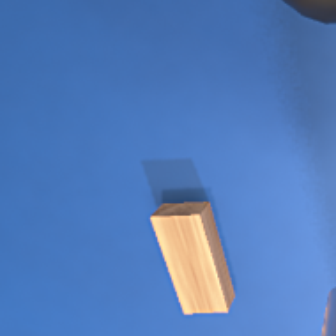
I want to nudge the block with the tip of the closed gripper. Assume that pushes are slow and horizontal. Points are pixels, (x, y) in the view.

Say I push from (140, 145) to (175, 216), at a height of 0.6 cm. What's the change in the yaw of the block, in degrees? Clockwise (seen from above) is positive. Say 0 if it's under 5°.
0
